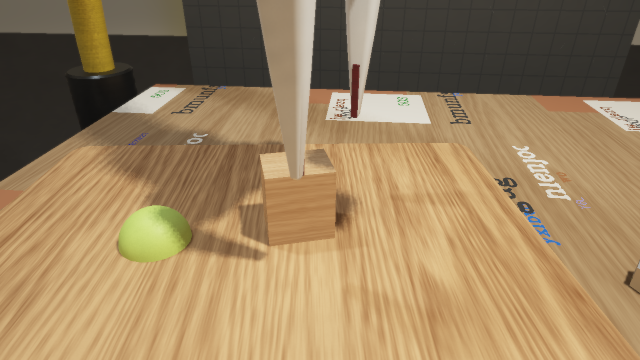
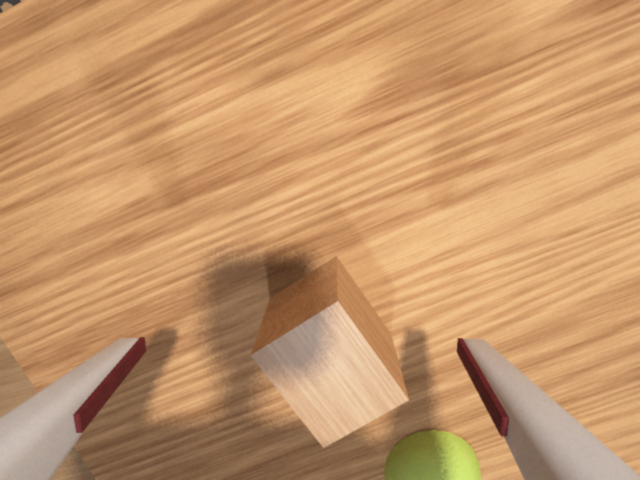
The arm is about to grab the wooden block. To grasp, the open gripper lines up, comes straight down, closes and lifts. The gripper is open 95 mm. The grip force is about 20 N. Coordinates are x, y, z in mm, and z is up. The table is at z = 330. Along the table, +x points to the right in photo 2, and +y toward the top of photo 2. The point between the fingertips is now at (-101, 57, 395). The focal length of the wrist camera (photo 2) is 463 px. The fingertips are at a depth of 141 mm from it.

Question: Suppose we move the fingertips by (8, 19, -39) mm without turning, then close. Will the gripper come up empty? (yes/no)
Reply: yes

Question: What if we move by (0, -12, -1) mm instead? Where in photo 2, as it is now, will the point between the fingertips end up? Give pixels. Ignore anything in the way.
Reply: (300, 376)

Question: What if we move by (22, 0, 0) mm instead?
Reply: (373, 345)
